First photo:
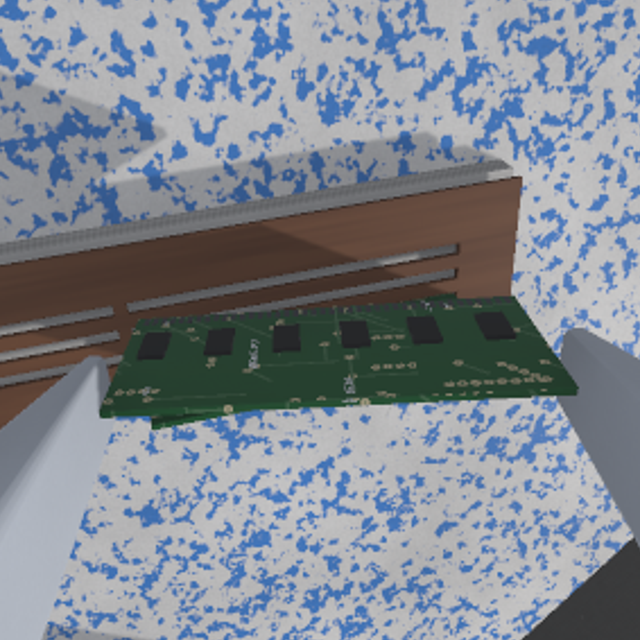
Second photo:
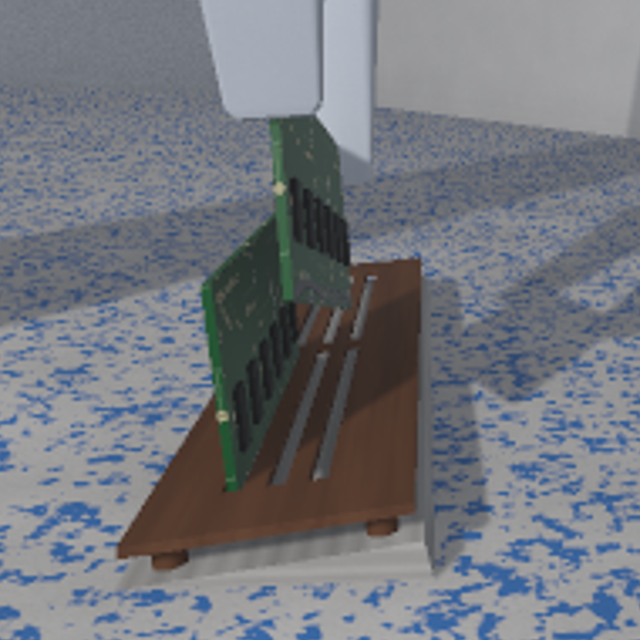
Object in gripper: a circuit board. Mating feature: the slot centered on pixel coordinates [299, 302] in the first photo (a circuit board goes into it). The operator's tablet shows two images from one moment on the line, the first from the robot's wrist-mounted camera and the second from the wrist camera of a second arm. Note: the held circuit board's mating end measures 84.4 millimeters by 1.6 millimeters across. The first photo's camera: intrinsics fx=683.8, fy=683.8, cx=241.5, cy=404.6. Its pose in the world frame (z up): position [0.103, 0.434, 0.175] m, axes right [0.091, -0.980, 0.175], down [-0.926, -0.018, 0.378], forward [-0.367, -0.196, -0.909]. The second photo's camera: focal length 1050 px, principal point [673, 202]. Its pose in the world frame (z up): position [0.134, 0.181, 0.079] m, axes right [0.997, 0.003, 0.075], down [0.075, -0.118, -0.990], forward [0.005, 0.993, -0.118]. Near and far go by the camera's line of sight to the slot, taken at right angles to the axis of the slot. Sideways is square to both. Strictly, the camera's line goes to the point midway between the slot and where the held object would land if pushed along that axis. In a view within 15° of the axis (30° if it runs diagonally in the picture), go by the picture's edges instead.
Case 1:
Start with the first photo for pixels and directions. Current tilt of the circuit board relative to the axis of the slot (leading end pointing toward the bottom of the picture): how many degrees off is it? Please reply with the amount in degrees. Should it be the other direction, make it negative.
-1.4
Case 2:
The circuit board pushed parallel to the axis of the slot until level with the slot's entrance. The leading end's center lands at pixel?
[299, 280]
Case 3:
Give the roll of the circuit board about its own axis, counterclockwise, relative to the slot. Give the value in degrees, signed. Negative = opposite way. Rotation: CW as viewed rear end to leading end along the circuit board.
-1.0
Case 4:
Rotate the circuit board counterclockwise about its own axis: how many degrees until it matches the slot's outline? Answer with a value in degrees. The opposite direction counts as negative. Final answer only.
1.0
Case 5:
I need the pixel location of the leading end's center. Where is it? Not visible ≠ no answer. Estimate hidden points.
[321, 310]
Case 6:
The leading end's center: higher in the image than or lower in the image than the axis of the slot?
higher
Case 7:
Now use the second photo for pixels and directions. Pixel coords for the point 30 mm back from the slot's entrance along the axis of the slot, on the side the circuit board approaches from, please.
[287, 256]
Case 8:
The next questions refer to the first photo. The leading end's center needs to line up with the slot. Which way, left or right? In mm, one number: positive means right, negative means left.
0.4
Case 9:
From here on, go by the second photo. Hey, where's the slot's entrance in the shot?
[304, 401]
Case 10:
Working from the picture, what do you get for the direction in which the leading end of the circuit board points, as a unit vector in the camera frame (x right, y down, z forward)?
[0.11, 0.99, -0.10]
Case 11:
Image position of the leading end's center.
[324, 305]
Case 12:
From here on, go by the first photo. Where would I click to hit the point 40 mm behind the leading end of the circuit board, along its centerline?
[330, 404]
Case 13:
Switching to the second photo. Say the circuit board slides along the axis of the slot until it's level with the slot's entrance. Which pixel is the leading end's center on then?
[335, 397]
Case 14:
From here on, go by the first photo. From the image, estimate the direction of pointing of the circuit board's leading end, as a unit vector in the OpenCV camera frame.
[0.06, -0.53, 0.84]
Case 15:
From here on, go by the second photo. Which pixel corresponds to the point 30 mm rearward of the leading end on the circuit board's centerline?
[312, 158]
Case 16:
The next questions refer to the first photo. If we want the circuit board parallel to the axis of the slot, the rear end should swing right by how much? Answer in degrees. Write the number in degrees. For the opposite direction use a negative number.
14.4
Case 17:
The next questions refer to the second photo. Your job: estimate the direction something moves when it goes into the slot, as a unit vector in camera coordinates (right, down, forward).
[0.06, 0.99, 0.15]
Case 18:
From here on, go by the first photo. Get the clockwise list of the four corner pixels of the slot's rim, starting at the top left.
[135, 328], [454, 268], [454, 279], [137, 338]
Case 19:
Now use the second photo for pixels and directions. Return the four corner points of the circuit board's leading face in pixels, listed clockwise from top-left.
[285, 301], [295, 300], [351, 309], [344, 309]
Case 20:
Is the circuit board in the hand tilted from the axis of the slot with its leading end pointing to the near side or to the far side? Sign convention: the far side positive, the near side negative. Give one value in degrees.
-14.3
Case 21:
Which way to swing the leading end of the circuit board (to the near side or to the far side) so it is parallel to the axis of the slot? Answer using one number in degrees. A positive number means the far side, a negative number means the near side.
14.3
